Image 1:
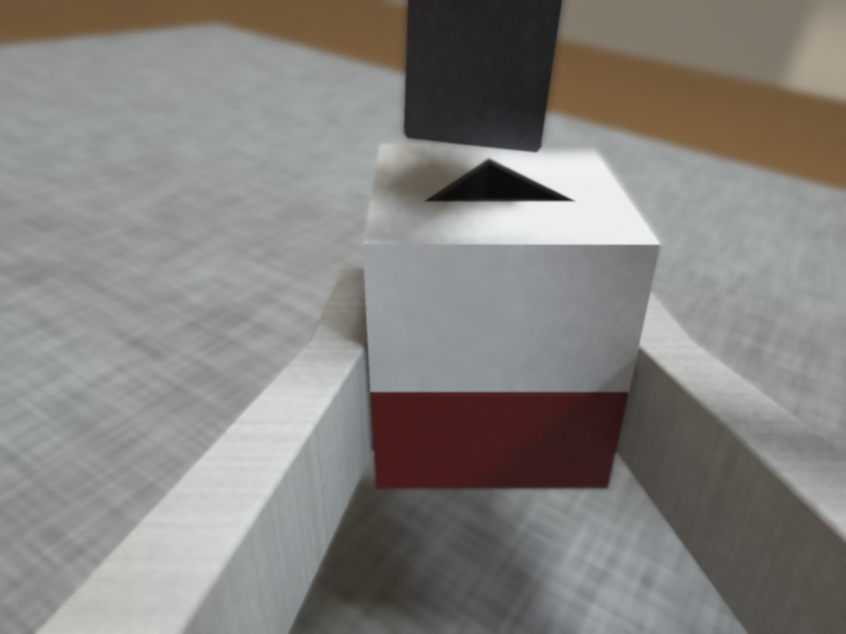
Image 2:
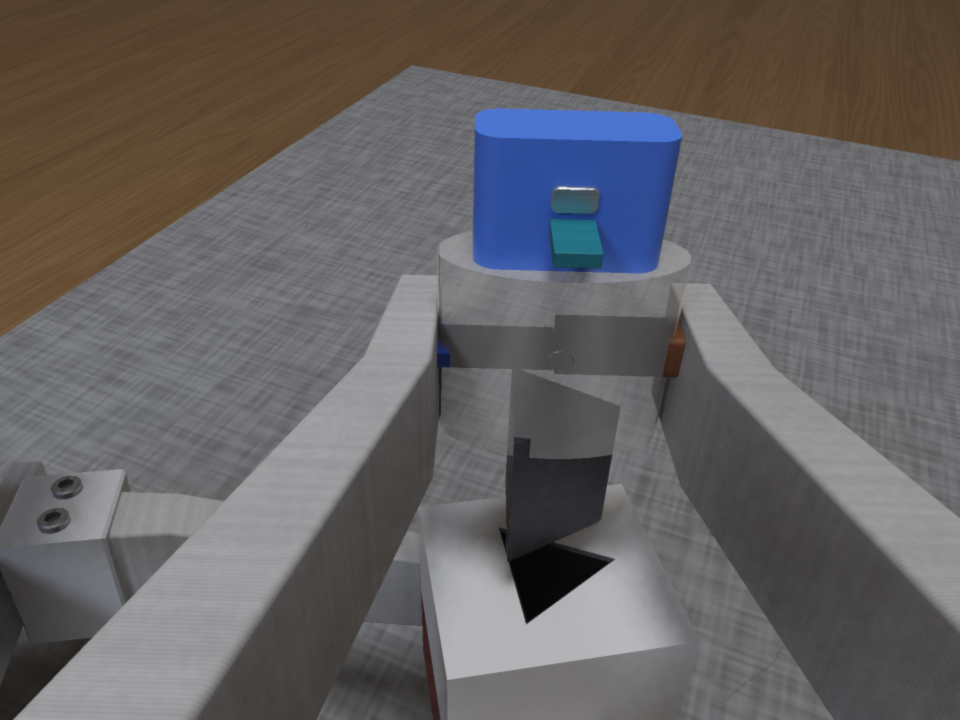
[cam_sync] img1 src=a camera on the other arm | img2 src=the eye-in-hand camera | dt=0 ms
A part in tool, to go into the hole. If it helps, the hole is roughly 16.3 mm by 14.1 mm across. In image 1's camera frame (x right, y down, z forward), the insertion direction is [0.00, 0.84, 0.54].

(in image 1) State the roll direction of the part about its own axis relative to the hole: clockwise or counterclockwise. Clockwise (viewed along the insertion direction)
clockwise
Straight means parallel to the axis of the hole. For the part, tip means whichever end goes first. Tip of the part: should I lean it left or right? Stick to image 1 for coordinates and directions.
Right.
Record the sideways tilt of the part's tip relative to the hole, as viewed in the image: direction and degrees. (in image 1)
Left, 3°
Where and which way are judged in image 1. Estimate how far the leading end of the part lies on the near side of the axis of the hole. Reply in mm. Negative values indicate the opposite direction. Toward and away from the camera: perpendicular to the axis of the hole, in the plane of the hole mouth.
1.4
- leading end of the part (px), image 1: (475, 134)
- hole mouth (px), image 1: (496, 185)
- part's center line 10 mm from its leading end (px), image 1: (484, 43)
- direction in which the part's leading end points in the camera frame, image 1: [-0.04, 0.84, 0.54]
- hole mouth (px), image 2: (546, 568)
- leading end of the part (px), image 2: (537, 521)
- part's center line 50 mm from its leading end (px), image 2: (570, 182)
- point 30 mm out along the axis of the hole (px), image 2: (564, 397)
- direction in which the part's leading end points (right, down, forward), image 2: [-0.02, 0.81, 0.59]
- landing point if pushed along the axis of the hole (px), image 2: (534, 553)
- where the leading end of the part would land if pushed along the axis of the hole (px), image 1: (473, 188)
